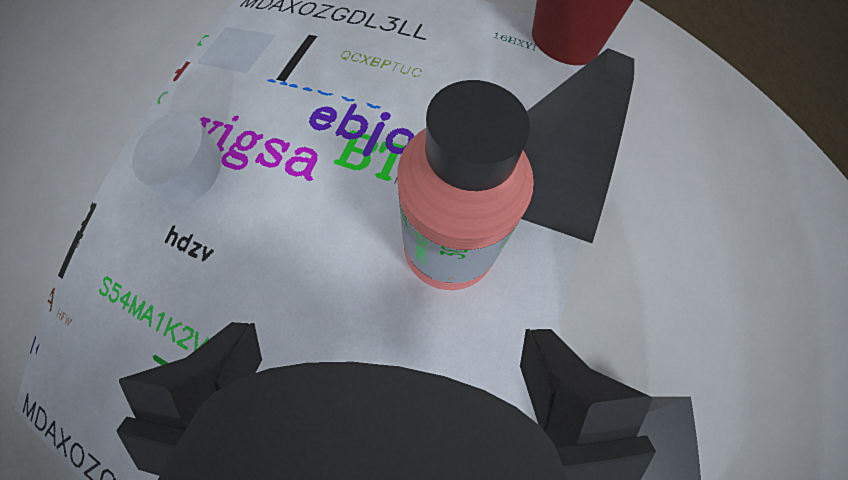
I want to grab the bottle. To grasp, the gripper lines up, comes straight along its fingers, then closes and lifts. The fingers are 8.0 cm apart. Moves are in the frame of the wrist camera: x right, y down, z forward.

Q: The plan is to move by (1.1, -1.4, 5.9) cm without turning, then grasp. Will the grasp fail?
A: Yes

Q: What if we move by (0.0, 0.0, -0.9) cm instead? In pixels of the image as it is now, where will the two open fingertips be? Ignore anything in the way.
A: (247, 348) and (529, 355)

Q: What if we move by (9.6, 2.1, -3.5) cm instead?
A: (615, 457) and (814, 404)
